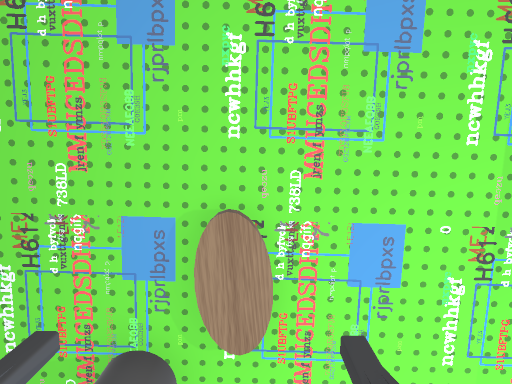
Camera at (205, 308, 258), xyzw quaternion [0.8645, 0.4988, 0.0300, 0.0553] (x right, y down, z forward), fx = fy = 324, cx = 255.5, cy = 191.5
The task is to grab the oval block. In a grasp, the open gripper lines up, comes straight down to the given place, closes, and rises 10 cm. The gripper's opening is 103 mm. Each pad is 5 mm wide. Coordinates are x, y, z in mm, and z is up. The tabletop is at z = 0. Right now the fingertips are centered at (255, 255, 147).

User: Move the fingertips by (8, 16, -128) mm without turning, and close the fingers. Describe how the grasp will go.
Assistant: The fingers miss it, and close on air.

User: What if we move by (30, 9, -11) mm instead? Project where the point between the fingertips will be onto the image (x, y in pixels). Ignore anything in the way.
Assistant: (261, 375)

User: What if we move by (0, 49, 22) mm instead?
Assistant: (330, 308)
